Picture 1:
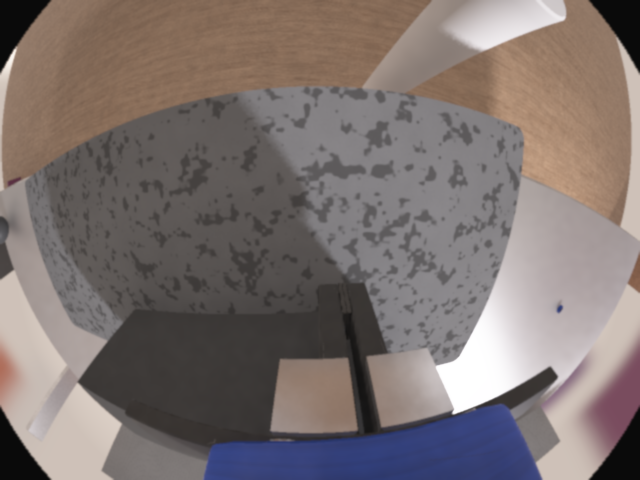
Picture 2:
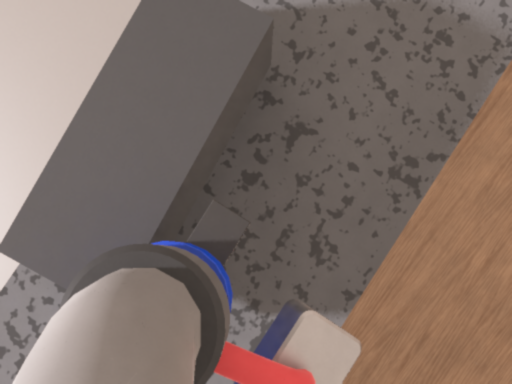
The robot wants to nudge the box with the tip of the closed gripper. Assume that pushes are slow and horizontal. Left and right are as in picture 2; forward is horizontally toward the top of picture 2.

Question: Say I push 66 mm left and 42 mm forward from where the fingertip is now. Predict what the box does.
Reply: It slides, and turns clockwise by about 30° (seen from above).
